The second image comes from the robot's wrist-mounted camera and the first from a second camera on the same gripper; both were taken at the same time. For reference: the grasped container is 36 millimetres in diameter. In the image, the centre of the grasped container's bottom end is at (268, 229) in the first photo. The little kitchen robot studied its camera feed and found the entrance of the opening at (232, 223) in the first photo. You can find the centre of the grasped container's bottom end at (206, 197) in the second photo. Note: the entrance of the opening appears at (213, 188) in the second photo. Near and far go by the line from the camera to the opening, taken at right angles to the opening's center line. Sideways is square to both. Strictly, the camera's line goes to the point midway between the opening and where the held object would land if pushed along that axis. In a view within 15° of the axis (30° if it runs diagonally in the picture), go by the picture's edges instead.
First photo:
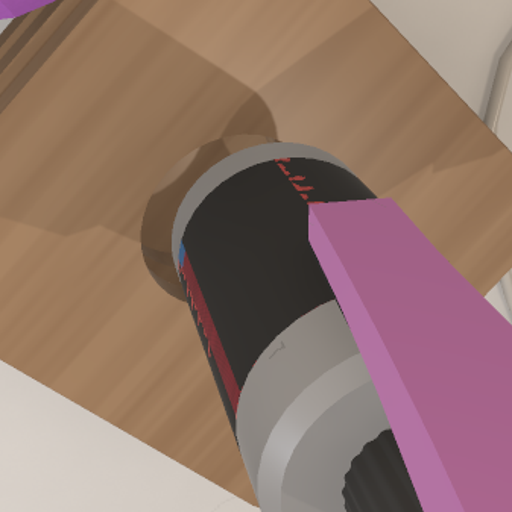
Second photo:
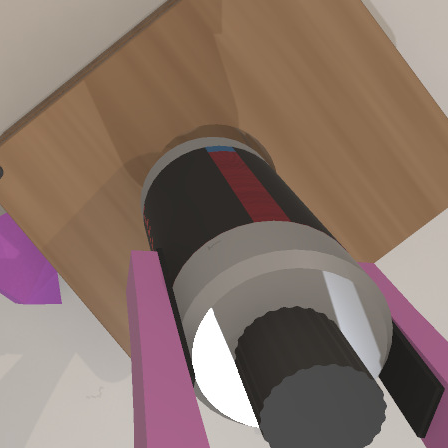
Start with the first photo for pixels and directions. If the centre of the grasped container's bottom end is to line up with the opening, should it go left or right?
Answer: Left
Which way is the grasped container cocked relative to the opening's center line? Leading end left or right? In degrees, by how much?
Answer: Right, 7°
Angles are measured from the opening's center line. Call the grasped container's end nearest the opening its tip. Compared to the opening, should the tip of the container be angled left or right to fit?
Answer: Left.
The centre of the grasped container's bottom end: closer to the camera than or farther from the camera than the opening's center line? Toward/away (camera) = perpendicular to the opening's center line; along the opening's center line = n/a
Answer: Closer
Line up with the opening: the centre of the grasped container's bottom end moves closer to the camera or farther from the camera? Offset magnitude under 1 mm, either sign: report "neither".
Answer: Farther
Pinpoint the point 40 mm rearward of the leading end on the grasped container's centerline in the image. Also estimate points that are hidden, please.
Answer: (361, 383)
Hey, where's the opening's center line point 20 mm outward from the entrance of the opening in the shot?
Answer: (280, 278)
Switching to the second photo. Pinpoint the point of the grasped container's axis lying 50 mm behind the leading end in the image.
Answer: (276, 329)
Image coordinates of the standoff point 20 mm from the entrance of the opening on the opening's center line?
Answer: (235, 211)
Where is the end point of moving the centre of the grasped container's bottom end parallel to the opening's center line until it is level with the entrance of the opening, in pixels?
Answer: (194, 183)
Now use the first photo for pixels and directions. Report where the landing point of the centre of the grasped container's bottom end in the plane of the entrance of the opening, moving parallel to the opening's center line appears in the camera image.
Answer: (236, 196)
